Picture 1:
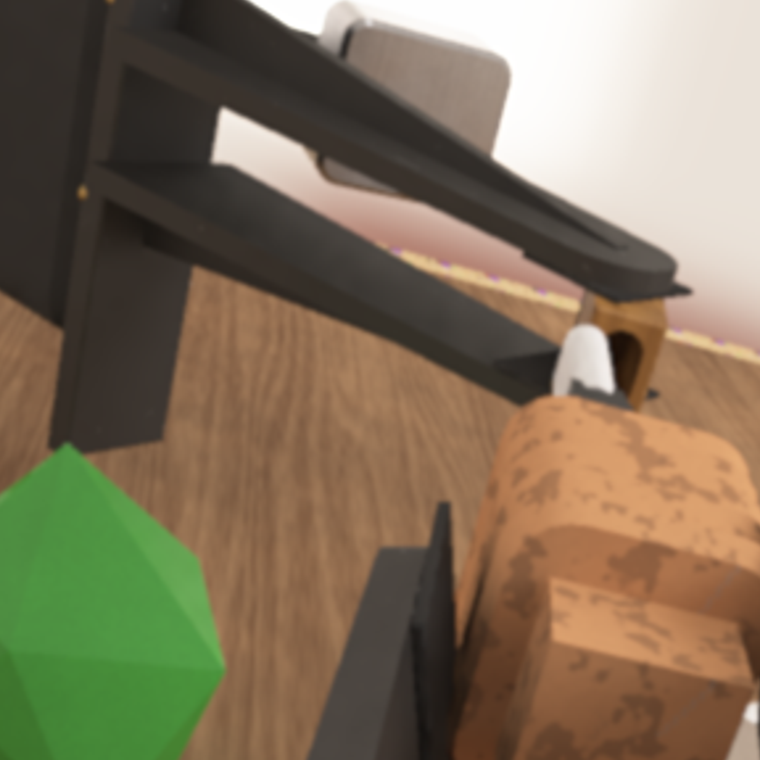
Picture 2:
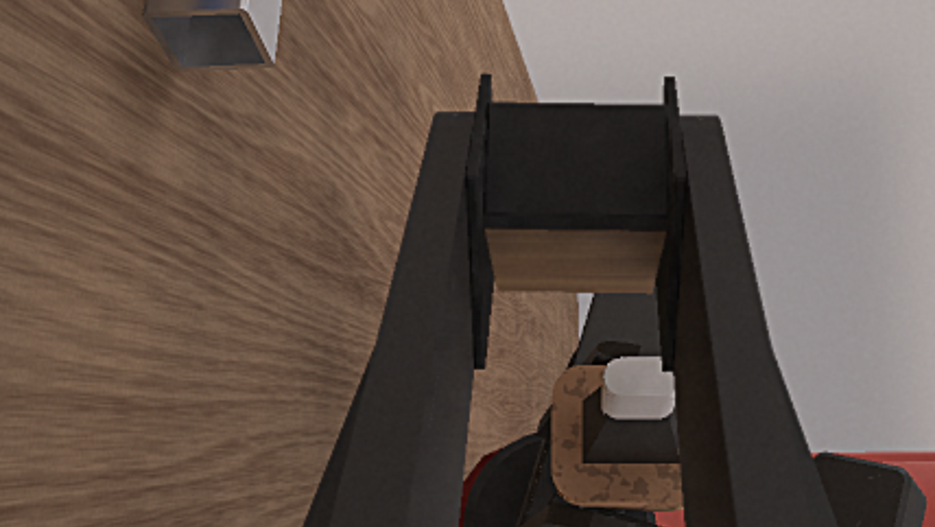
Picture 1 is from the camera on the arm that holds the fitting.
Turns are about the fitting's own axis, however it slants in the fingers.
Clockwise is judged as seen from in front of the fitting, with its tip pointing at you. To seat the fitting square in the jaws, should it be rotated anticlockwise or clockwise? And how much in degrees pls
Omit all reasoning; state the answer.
16° clockwise
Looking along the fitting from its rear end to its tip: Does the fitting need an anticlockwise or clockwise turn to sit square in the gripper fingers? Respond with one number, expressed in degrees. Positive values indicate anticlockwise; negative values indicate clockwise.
16
